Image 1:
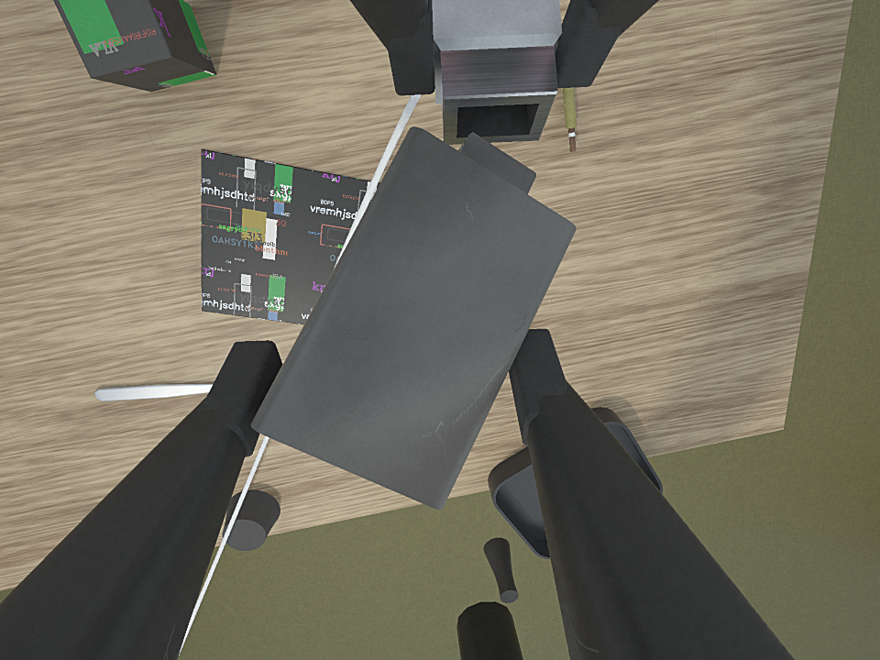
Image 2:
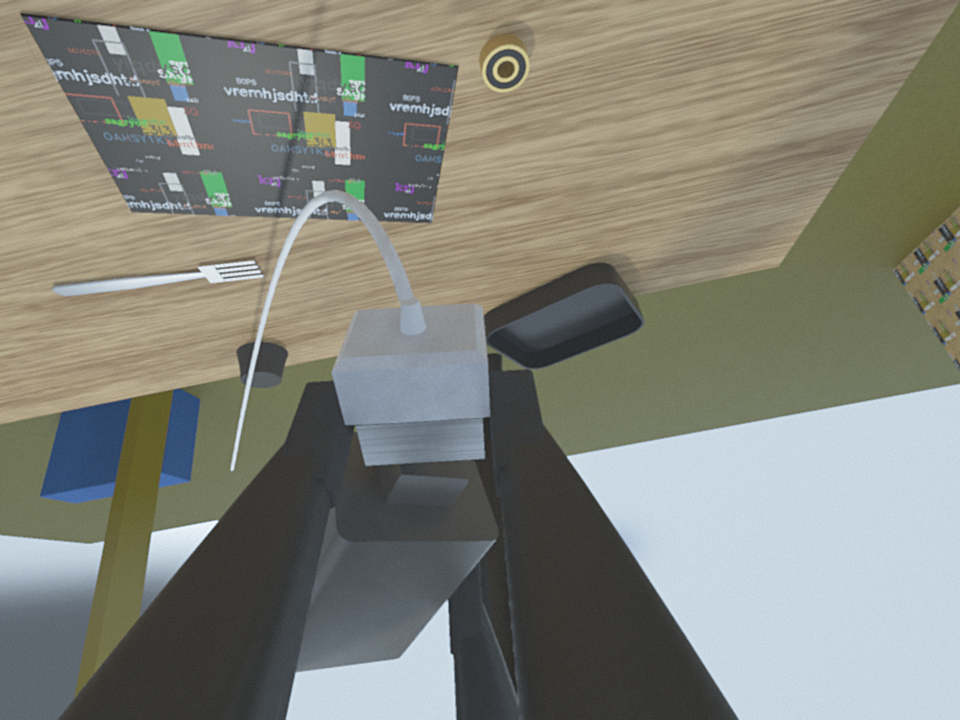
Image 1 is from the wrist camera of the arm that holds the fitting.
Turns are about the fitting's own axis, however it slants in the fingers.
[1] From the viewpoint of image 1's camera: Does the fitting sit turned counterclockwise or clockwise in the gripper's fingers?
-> clockwise
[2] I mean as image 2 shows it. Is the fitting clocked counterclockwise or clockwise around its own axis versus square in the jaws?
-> counterclockwise
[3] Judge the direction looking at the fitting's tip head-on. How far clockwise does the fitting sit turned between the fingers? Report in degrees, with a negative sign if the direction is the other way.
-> -16
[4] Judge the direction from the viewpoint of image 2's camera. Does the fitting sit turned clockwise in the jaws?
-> no
